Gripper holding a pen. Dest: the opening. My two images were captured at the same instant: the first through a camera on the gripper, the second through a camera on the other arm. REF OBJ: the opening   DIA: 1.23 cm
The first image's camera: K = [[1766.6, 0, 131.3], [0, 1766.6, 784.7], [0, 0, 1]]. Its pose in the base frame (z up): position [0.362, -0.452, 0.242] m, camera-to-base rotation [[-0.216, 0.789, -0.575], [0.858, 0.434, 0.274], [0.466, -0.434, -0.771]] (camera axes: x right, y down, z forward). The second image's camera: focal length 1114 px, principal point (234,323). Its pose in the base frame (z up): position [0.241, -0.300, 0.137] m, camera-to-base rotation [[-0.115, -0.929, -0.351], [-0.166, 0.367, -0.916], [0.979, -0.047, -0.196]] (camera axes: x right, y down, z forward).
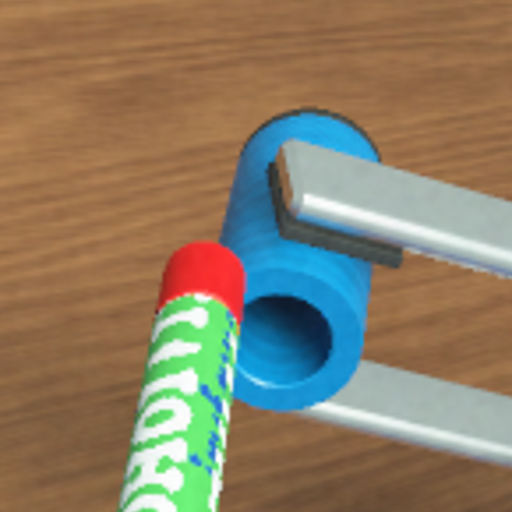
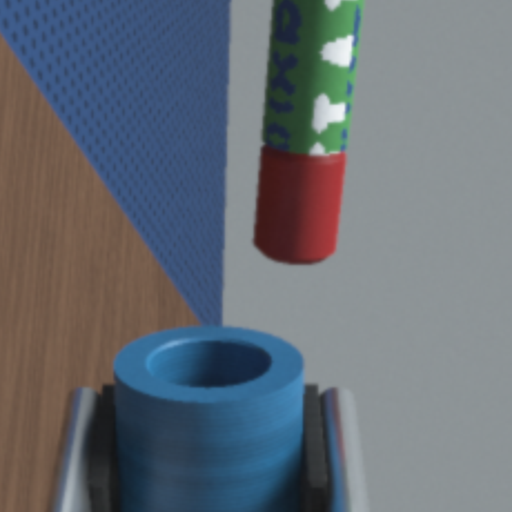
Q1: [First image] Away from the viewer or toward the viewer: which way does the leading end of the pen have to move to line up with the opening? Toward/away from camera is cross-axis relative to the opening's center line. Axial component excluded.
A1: Away
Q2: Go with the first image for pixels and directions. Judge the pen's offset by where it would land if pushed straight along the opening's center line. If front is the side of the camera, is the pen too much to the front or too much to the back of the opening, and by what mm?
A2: Too much to the front, 11.5 mm.
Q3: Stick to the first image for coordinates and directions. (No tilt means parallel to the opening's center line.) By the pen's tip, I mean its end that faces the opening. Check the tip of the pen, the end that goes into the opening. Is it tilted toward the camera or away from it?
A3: Away from it
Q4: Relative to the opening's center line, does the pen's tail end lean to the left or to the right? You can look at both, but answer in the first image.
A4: Right
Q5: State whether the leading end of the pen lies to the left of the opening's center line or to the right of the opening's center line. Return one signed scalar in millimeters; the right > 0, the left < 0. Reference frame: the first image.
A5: -9.8
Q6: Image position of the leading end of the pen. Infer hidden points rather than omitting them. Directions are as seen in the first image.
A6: (204,275)
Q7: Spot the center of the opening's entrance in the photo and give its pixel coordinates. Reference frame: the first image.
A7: (279,342)
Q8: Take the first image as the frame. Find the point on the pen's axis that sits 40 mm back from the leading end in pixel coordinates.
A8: (171,487)
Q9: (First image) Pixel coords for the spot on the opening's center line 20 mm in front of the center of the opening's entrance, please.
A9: (260,445)
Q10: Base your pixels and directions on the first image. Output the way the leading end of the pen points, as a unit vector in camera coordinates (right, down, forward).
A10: [0.11, -0.70, 0.71]
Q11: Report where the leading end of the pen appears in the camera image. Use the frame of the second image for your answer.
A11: (293,253)
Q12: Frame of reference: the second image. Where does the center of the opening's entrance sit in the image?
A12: (208,361)
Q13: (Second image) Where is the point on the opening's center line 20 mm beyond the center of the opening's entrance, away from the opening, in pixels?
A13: (207,168)
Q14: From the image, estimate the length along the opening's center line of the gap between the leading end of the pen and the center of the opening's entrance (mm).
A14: 7.5 mm
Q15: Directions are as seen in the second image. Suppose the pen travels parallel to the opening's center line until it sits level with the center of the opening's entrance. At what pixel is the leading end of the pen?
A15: (292,317)
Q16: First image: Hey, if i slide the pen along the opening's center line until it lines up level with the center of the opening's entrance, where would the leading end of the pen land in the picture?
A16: (213,239)
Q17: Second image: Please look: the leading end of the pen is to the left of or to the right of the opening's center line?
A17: Right
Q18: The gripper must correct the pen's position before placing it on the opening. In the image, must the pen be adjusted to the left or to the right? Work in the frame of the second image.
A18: To the left
